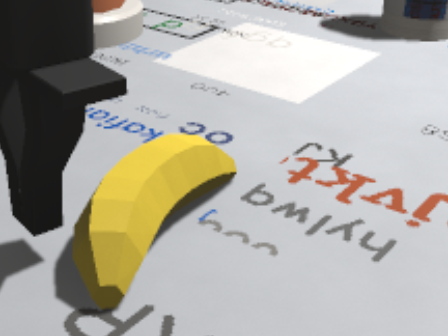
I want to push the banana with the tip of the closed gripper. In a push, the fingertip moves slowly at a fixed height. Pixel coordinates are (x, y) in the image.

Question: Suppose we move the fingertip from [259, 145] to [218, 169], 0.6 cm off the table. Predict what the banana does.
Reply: It slides along with almost no turn.
